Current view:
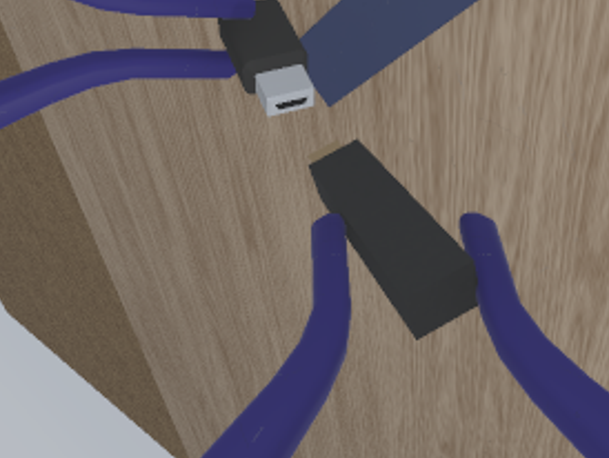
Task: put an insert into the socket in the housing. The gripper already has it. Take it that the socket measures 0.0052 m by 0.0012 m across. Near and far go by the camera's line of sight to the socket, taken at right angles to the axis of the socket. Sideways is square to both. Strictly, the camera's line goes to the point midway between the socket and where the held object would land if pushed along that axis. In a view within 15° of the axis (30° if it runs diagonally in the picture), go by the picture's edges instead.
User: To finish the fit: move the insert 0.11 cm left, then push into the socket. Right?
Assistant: Not yet. Swing the insert's tail end 8° left and 5° away from the camera, pivoting on its tip. Roll it 13° clockwise, as seen from its tail end. Then make that move, and slide it straight in.
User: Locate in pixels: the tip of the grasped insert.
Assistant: (322, 149)
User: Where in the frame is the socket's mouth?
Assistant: (291, 103)
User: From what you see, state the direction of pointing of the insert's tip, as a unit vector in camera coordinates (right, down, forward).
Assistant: [-0.40, -0.61, 0.68]
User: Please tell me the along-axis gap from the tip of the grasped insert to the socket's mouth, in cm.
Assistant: 1.10 cm
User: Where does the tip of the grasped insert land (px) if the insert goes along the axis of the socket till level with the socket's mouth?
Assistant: (298, 101)
